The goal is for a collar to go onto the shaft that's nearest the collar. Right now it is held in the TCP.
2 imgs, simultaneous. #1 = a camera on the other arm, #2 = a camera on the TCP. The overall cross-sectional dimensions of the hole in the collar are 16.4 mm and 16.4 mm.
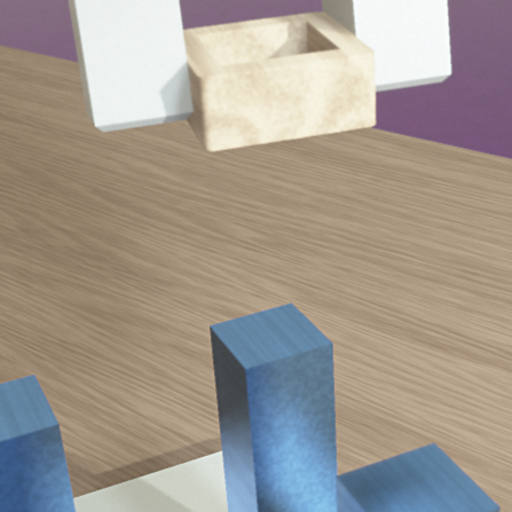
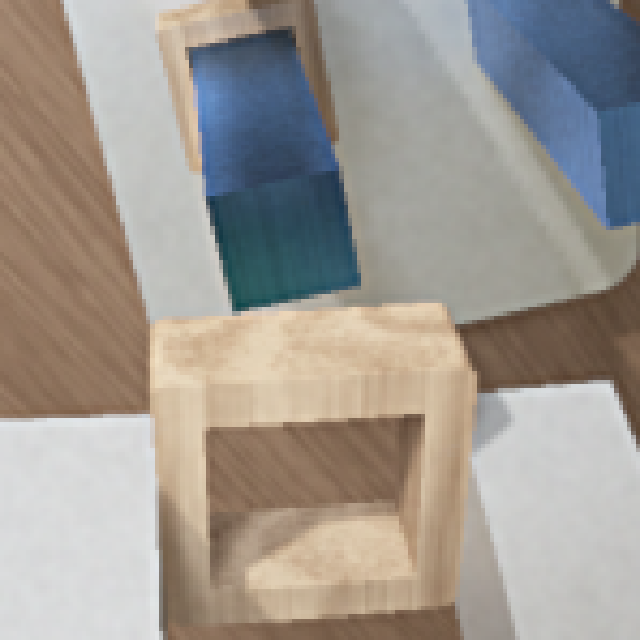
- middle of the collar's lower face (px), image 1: [270, 112]
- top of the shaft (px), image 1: [269, 334]
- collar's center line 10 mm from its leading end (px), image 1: [266, 44]
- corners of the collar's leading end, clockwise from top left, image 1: [173, 99], [325, 77], [377, 127], [205, 154]
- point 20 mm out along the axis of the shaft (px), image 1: [262, 221]
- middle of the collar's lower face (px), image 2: [301, 432]
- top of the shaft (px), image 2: [285, 243]
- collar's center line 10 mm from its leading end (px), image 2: [314, 505]
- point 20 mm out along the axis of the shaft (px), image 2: [305, 333]
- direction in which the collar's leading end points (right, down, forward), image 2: [-0.04, -0.37, 0.93]
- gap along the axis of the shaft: 36.9 mm
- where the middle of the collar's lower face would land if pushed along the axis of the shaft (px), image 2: [265, 241]
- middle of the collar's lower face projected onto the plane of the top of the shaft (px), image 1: [283, 332]
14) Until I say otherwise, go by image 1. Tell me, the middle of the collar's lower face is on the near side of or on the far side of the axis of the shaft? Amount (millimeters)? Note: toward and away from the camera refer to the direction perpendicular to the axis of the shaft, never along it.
0.2 mm to the far side
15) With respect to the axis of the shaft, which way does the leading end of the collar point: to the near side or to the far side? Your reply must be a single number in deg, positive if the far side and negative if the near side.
0
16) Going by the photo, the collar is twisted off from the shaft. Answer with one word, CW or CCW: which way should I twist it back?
CCW
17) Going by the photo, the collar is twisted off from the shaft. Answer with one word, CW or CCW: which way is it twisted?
CW
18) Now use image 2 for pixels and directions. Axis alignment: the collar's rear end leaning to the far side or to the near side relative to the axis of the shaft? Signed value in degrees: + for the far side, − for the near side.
0
